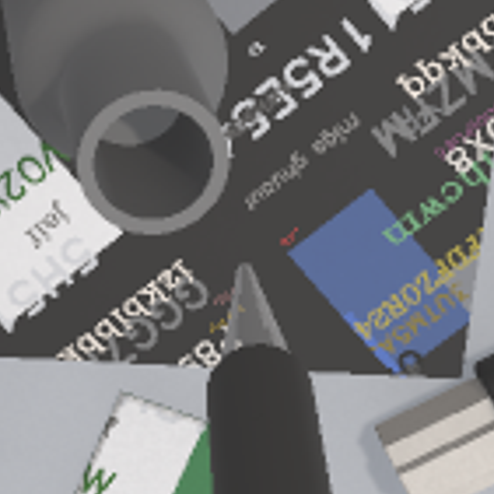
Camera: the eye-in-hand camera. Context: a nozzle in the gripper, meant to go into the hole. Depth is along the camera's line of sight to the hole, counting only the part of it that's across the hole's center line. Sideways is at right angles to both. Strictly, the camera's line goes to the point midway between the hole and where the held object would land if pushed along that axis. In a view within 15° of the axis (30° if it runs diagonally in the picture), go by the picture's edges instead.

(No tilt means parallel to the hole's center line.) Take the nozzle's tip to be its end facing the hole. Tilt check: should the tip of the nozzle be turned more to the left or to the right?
left

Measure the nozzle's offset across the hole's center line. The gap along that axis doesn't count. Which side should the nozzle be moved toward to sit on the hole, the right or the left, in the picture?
left

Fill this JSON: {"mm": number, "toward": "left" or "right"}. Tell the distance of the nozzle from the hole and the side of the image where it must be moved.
{"mm": 4, "toward": "left"}

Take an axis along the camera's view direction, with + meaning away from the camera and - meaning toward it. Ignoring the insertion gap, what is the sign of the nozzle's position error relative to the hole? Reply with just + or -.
+
